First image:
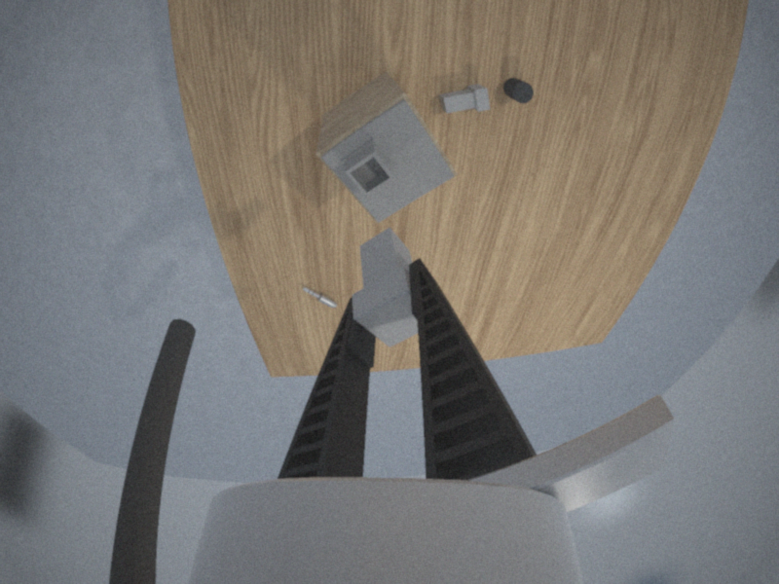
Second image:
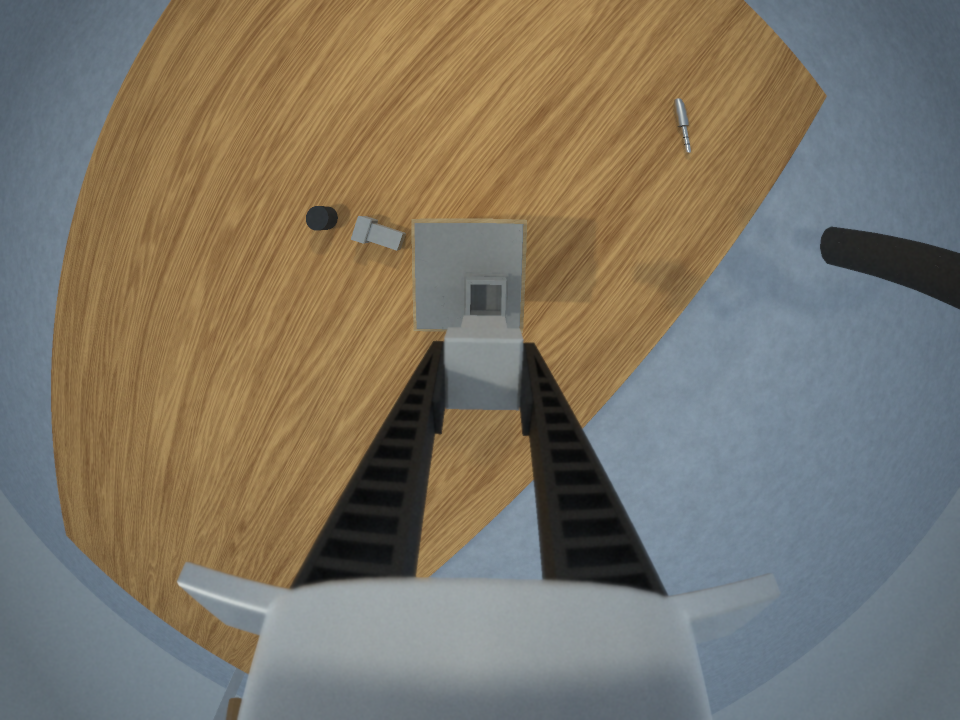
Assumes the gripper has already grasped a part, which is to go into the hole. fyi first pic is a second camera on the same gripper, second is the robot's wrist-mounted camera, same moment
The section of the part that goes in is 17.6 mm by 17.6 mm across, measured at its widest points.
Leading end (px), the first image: (384, 248)
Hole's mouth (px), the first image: (370, 175)
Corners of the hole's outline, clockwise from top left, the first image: (349, 173), (373, 156), (390, 177), (366, 192)
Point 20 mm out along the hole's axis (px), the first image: (372, 188)
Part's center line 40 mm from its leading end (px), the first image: (395, 308)
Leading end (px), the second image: (483, 335)
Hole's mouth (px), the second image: (485, 300)
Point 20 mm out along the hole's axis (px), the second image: (485, 306)
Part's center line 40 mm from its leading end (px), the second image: (483, 368)
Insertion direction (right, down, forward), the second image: [0.01, -0.33, 0.94]
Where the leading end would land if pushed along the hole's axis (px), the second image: (484, 299)
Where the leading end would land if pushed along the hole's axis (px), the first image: (371, 174)
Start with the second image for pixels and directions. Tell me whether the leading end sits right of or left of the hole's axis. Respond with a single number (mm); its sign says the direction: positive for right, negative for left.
-0.9
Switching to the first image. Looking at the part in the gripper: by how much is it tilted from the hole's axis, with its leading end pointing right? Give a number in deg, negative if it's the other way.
0
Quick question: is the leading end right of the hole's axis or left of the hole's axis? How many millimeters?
Right, 1.0 mm
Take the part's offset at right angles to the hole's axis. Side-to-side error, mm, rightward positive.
1.0 mm
